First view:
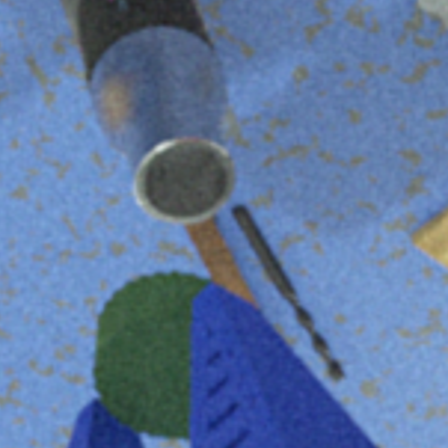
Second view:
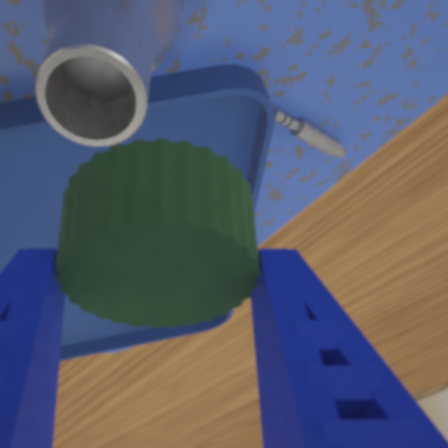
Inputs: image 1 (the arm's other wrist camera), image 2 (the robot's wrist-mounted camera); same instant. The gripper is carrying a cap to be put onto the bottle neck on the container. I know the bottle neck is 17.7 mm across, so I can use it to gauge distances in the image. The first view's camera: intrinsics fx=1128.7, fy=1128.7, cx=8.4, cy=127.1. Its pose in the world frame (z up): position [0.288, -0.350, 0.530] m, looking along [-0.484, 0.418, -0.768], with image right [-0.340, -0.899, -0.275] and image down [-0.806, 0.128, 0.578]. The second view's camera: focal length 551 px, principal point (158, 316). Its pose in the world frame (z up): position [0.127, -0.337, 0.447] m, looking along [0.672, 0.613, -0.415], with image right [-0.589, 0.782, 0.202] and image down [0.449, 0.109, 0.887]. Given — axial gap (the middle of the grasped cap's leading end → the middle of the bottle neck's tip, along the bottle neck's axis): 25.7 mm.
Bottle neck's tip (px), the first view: (186, 183)
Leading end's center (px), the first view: (172, 333)
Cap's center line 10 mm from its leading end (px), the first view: (172, 375)
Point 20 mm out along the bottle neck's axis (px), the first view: (207, 253)
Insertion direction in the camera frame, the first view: [-0.03, -0.50, 0.86]
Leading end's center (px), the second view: (158, 208)
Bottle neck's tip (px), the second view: (90, 101)
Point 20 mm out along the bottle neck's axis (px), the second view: (71, 184)
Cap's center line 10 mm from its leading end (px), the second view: (157, 275)
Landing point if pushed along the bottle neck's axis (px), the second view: (168, 94)
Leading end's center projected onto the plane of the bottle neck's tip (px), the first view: (149, 236)
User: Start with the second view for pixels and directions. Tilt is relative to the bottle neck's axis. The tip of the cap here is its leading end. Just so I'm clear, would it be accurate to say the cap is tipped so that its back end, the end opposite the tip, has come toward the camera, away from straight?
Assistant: No
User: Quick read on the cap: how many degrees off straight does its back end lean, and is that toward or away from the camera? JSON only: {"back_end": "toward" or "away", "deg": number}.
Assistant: {"back_end": "away", "deg": 8}
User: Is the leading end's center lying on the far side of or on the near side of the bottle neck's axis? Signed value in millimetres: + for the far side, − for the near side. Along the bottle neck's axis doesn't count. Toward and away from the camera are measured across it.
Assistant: -3.9
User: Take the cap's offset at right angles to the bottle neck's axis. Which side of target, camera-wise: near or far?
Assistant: Near.
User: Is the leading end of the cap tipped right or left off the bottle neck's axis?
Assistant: Left
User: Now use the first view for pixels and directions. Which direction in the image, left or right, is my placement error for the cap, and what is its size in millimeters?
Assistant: Left, 8.4 mm
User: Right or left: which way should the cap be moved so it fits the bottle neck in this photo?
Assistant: right
